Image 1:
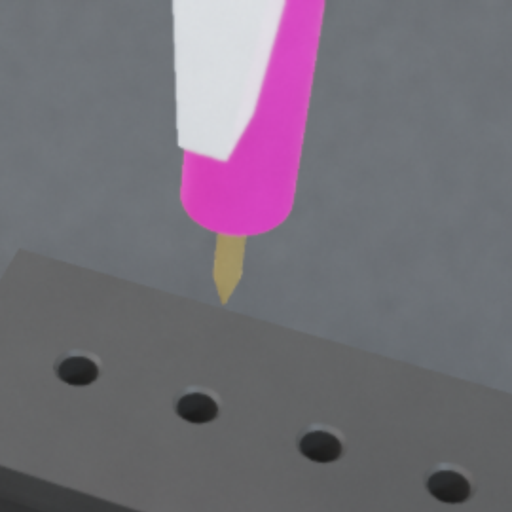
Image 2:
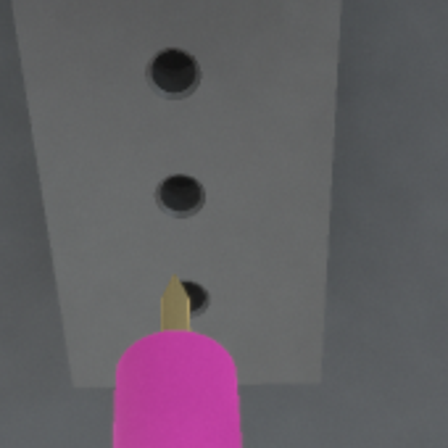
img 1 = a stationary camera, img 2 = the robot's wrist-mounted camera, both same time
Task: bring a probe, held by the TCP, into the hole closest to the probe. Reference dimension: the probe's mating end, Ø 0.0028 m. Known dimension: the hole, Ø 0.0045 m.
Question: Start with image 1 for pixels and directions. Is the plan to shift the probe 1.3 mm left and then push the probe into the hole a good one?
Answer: Not yet. Tilt the probe's tail end 2° to the far side, pivoting on its tip. Then make that move, and push it straight in.
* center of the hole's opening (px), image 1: (197, 404)
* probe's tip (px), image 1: (223, 302)
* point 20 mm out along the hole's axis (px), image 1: (214, 274)
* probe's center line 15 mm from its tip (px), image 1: (236, 197)
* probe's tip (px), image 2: (174, 275)
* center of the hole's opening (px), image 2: (180, 196)
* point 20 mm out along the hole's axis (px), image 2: (175, 308)
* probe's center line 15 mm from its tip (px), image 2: (176, 375)
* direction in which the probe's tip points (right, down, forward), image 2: [-0.04, -0.72, 0.69]
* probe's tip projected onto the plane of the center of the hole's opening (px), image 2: (178, 186)
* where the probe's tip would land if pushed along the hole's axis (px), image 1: (209, 407)
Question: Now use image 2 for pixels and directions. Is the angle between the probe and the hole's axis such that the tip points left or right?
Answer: left
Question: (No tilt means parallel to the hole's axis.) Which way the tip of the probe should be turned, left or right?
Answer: It should be turned to the right.
